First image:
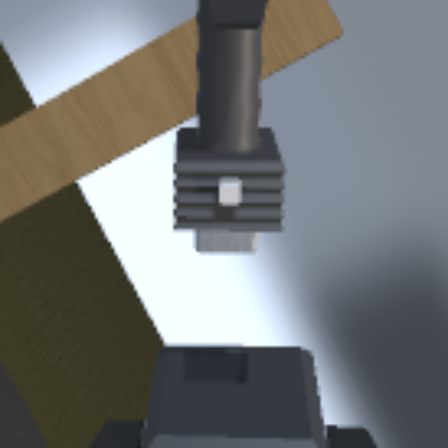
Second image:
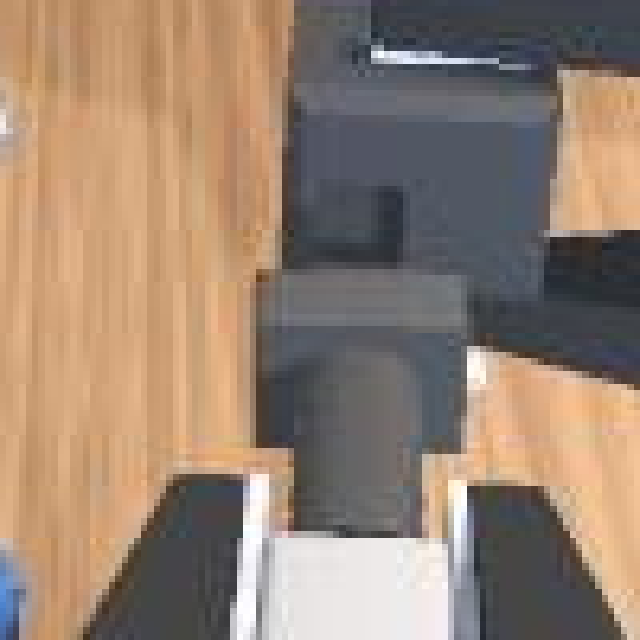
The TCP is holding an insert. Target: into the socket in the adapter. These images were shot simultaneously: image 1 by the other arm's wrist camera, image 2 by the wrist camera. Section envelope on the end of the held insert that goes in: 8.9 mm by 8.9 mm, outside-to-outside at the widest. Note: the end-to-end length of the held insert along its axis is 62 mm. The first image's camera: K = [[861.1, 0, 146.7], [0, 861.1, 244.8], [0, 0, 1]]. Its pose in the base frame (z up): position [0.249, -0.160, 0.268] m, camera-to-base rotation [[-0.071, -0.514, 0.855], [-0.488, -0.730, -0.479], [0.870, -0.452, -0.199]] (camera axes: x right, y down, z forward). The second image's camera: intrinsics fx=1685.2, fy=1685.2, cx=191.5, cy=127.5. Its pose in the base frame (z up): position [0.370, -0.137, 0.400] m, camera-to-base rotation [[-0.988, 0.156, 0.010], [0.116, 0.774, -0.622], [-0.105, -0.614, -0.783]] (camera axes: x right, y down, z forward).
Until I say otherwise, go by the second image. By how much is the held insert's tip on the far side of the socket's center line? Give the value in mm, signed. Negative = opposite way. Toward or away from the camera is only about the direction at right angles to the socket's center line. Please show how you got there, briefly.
The second image: tip at (359,310), socket at (358,226)
The first image: tip at (225,242), socket at (214,365)
Let g be the gap along the axis, d the offset away from the second image's camera, and s the offset to the right in the second image
s ≈ 0.3 mm
In the second image it looks 8.4 mm out along the axis: 0.47 g + 0.88 d = 8.4
In the first image it looks 18.2 mm out along the axis: 0.86 g - 0.01 d - 0.51 s = 18.2
Solving: g = 21.3 mm, d = -1.8 mm
Answer: -1.8
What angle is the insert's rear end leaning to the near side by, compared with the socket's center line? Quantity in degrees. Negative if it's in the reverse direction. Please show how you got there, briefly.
If it were straight, the insert would be seen about 31° from end-on
It's seen about 30° from end-on
Its rear end leans 31 - 30 = 1° to the near side, so its tip points to the far side
Answer: 1
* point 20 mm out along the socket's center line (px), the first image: (214,248)
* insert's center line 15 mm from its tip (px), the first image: (227,143)
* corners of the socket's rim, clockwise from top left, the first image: (184,349), (246,350), (247,383), (180,381)
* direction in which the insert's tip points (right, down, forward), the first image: [0.01, 0.92, 0.38]
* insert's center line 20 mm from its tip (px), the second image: (358,420)
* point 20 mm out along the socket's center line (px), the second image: (356,317)
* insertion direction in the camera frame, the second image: [0.10, -0.41, 0.91]
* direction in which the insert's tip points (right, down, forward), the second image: [0.10, -0.40, 0.91]
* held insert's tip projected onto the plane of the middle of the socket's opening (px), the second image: (361,213)
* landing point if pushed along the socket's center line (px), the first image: (224,366)
